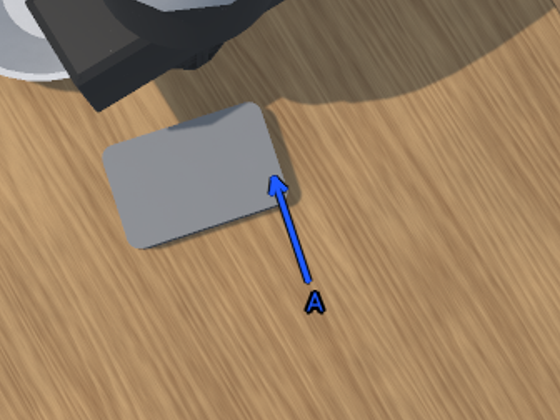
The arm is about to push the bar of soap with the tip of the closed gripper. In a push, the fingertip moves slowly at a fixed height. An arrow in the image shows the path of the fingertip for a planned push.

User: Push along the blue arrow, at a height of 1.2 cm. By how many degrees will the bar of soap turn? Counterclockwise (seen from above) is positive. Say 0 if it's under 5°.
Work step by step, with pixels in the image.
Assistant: The push goes from (308, 280) to (274, 178).
In the image, it goes mostly up.
The center of mass is at (195, 177).
The push's line passes right of the center of mass.
Pushing up, right of the center of mass, turns it counterclockwise.
Answer: 16
